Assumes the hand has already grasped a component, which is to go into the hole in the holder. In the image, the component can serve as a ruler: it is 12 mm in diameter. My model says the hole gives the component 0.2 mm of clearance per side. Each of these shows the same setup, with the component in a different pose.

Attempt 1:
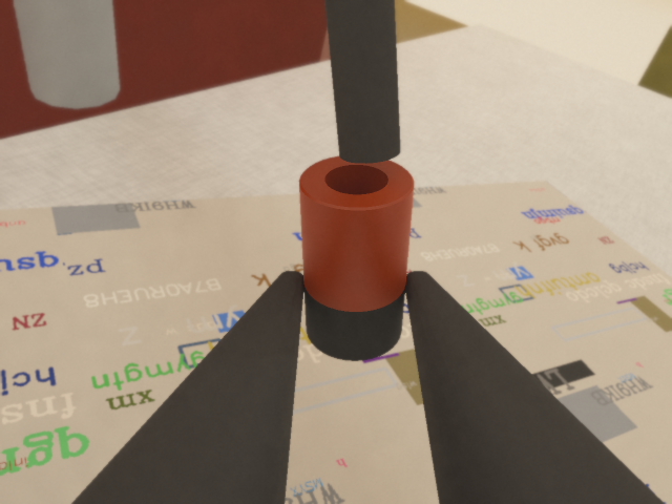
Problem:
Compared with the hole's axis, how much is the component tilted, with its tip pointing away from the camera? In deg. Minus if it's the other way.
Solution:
-7

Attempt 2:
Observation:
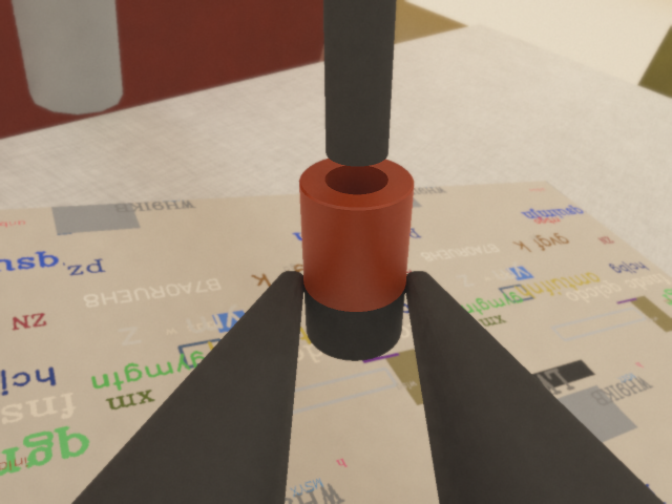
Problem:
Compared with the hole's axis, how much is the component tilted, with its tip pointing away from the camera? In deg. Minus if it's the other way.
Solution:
0

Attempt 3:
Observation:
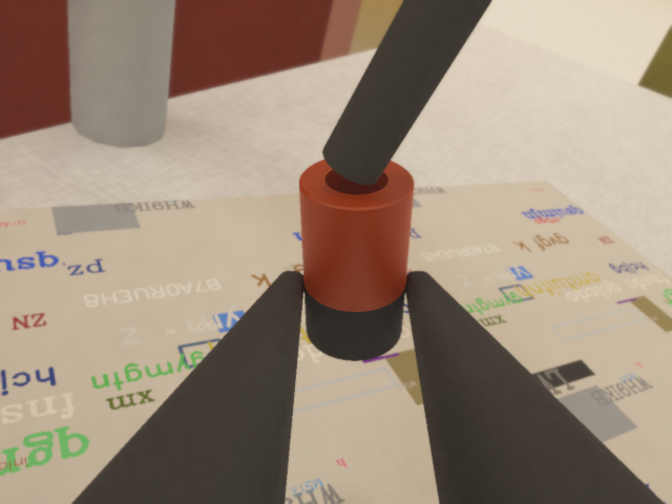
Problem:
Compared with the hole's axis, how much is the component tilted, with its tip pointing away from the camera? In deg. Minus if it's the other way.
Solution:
4

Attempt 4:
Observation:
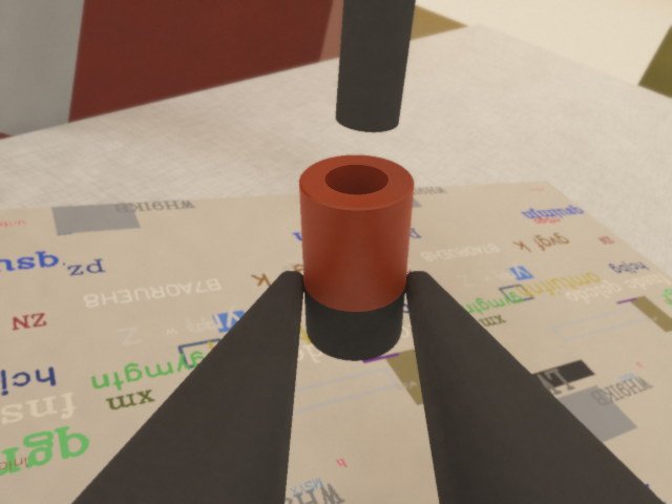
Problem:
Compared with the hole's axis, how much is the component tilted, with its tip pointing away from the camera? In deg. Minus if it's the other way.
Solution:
0

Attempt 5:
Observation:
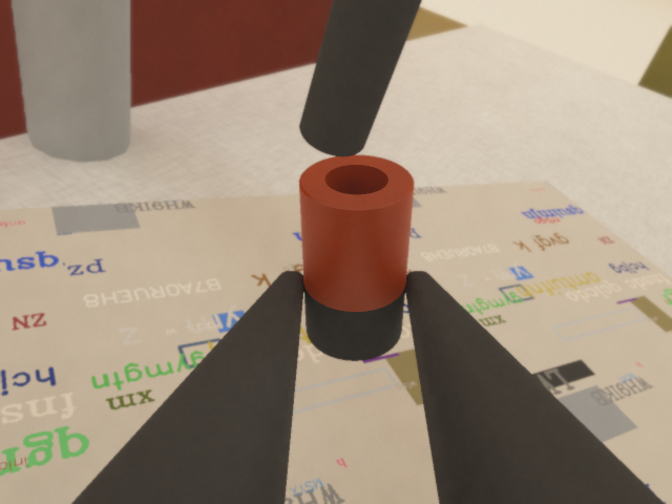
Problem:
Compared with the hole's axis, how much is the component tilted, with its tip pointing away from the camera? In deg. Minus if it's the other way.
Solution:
15

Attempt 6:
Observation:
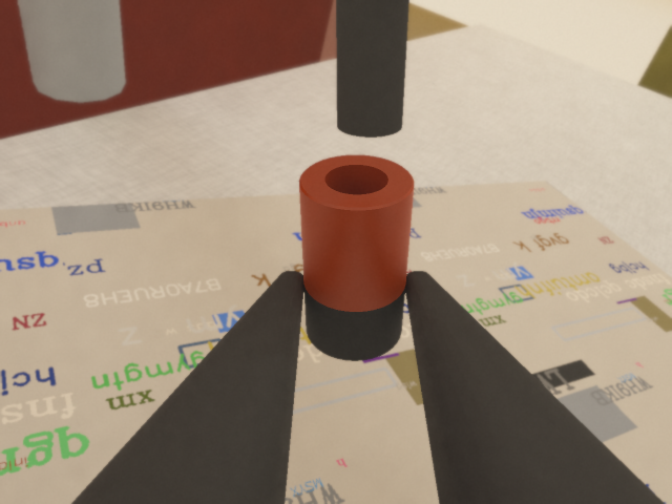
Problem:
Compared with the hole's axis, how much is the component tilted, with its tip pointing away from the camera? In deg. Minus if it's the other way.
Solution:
-3

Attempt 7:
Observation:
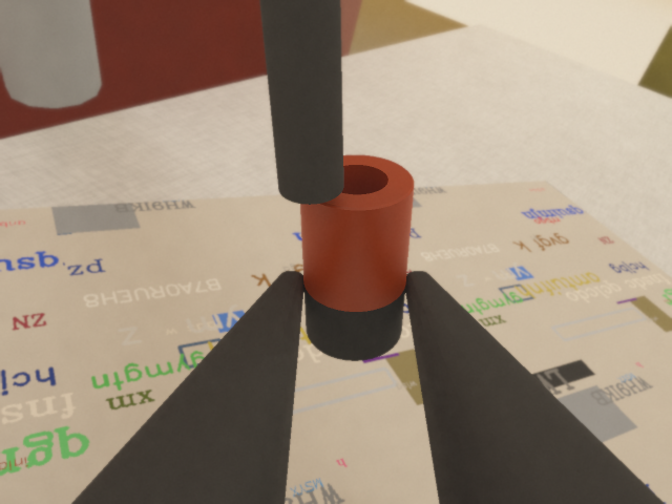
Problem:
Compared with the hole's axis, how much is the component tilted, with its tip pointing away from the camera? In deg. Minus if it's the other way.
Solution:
3

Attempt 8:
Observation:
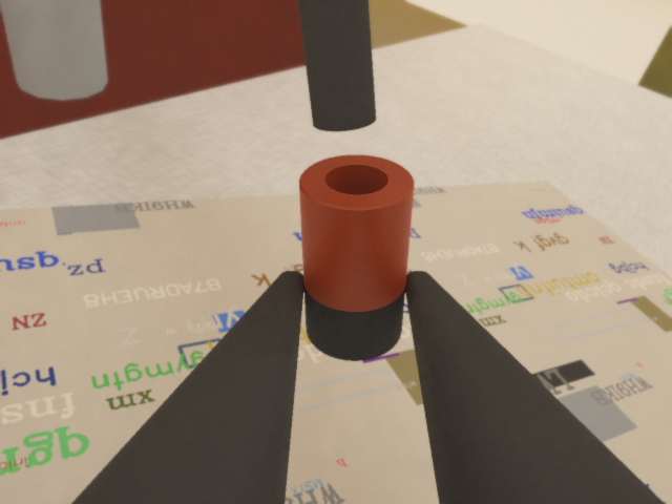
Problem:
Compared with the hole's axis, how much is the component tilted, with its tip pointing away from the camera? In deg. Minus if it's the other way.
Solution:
-5
